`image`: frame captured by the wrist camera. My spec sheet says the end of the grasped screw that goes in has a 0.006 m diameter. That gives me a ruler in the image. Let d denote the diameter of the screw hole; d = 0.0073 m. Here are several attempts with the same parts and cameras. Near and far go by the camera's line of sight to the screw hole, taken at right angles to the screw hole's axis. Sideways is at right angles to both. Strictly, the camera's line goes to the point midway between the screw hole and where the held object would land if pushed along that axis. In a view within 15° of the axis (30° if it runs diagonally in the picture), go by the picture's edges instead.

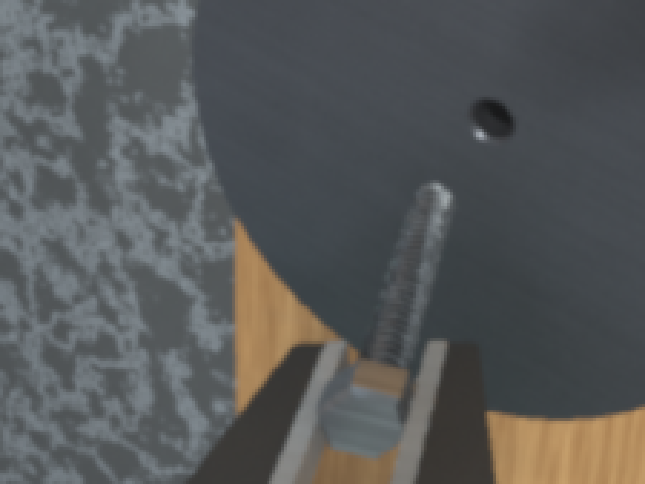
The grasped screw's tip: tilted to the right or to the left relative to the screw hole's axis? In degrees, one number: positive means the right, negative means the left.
-15
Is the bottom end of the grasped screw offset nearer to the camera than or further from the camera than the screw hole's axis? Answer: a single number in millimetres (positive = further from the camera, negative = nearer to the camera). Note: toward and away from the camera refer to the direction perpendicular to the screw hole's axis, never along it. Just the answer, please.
1.7
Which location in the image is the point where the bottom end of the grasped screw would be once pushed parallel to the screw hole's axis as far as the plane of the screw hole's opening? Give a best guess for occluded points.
(491, 132)

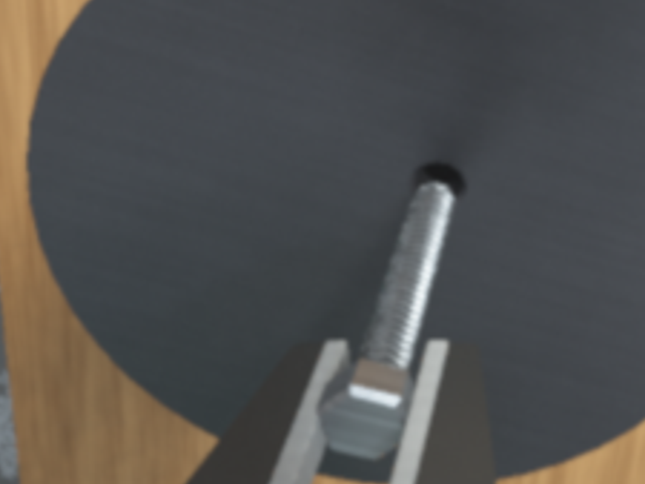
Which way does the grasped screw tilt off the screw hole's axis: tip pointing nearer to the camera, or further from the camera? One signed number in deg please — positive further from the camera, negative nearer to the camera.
0
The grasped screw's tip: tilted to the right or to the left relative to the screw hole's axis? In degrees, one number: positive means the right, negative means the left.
0
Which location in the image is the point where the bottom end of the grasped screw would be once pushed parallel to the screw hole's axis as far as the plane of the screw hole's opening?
(439, 185)

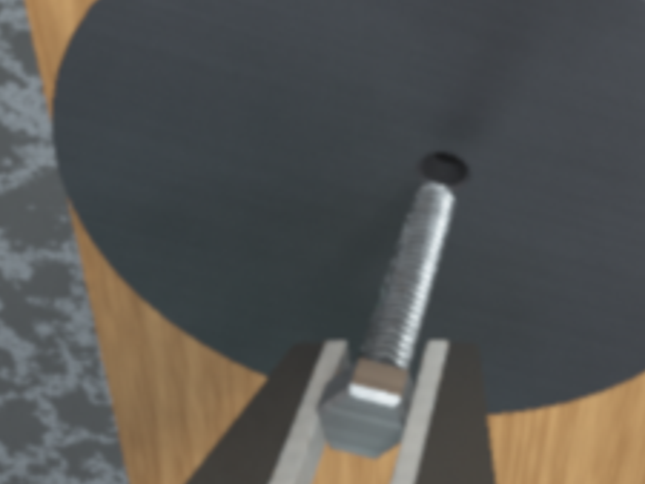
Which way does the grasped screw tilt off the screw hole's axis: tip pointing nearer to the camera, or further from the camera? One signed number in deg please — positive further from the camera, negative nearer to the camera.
9
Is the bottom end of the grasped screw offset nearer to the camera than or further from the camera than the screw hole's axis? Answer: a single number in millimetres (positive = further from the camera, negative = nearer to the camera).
-1.7
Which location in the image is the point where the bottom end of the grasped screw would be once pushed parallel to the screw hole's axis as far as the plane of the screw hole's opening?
(445, 164)

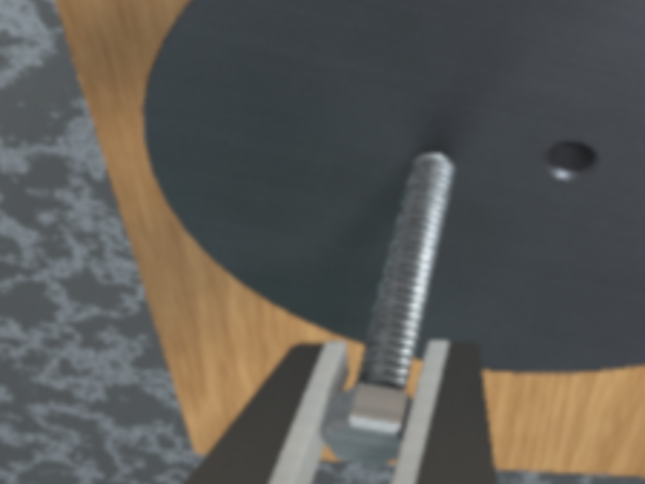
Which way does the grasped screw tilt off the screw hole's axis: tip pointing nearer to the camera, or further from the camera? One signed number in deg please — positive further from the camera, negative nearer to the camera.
1
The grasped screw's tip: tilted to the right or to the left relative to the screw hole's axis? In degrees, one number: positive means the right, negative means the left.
1
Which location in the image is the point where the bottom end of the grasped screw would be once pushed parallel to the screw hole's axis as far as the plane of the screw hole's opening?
(435, 157)

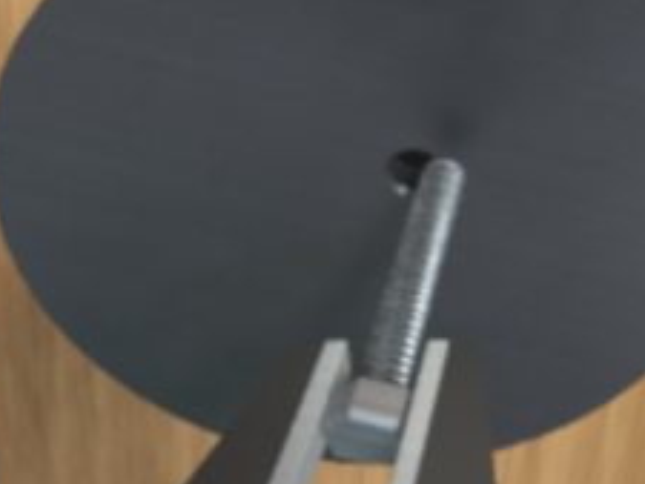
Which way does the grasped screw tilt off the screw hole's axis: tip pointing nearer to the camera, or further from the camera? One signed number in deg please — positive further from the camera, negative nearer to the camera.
-11
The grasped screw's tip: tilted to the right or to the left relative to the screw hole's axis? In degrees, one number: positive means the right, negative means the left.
3
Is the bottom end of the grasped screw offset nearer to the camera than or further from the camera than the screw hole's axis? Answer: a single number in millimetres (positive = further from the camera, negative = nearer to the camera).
-4.7
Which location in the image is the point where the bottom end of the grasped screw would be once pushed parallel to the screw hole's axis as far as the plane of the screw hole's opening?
(449, 152)

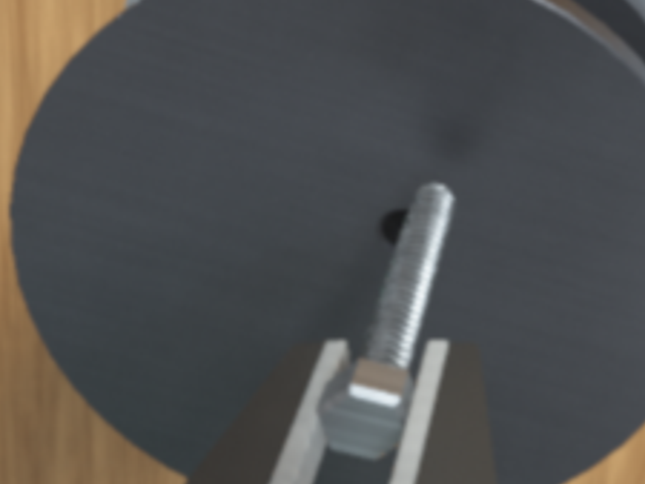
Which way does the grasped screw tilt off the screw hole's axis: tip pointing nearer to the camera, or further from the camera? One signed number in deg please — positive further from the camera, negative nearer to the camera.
-2
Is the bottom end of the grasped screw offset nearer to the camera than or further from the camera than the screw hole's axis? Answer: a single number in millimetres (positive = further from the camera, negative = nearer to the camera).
-12.7
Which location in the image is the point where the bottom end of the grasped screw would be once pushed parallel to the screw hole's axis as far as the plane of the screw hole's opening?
(444, 171)

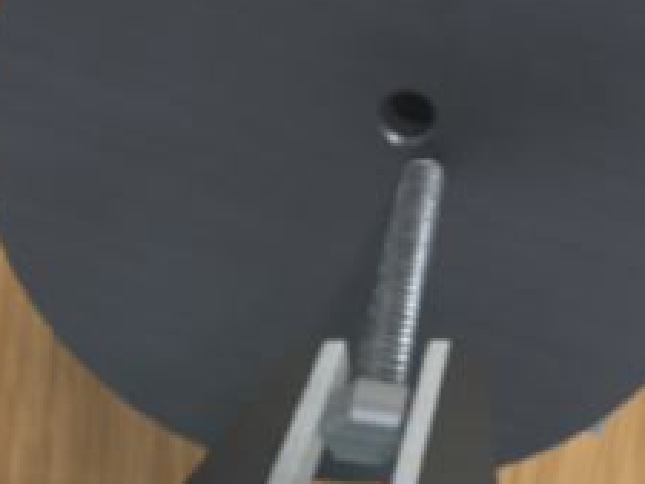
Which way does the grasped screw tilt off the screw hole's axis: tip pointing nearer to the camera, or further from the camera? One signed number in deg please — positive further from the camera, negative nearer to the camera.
-17
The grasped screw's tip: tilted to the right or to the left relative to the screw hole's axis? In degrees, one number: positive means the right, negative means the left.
-9
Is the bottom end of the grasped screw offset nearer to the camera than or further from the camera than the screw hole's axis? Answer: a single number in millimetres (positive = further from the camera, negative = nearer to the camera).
6.3
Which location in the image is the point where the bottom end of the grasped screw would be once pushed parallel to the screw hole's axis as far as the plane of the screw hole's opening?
(426, 169)
